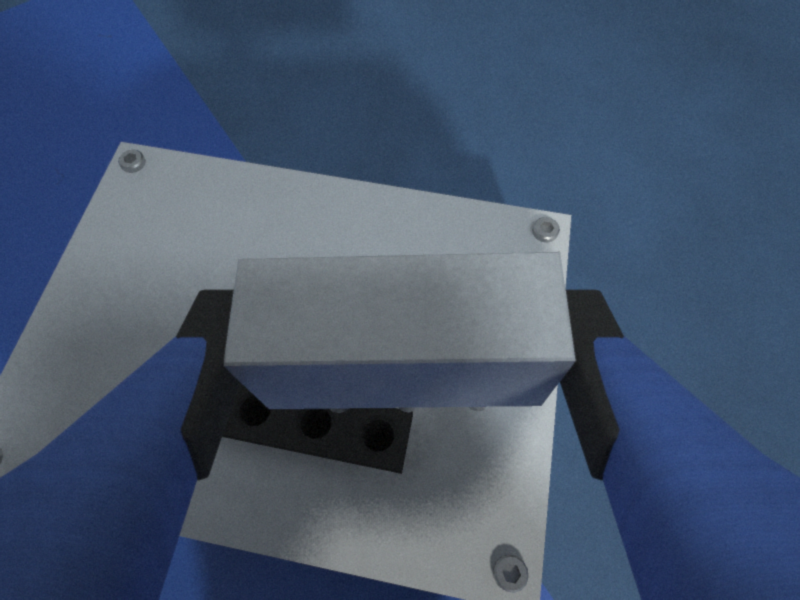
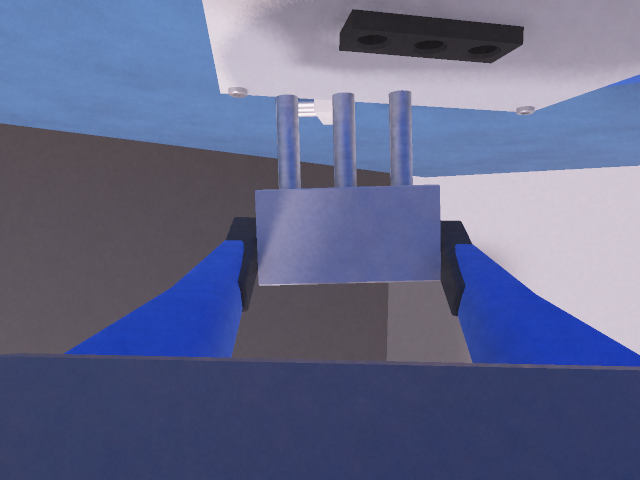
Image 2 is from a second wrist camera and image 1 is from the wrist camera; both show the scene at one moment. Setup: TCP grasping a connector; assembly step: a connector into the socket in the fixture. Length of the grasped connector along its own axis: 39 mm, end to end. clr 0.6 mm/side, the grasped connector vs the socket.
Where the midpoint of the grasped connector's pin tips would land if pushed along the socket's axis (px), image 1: (407, 411)
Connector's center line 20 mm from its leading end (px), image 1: (403, 361)
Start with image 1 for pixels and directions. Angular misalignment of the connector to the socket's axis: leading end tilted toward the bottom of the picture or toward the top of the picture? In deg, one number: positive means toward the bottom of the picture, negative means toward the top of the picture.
0
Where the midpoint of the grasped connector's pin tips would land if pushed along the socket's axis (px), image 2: (344, 50)
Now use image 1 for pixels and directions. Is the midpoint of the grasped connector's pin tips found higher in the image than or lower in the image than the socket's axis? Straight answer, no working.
Higher
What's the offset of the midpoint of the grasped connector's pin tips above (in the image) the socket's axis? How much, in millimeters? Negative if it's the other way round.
2.1
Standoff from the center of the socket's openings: 9.2 mm
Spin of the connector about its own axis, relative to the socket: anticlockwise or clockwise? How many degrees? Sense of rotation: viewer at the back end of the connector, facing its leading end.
11 deg anticlockwise
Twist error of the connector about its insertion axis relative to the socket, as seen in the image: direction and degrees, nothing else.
counterclockwise 11°
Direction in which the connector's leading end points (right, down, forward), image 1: [0.05, 0.42, 0.91]
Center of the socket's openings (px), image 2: (428, 47)
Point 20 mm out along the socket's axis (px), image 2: (425, 146)
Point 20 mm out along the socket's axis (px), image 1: (297, 394)
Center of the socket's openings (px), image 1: (315, 422)
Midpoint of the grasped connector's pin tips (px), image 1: (408, 398)
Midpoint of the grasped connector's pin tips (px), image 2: (343, 95)
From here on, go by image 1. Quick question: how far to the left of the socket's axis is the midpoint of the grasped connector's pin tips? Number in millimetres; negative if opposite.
-17.2
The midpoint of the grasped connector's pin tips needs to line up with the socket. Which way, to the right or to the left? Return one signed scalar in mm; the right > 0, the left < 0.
-17.2
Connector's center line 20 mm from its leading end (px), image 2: (345, 190)
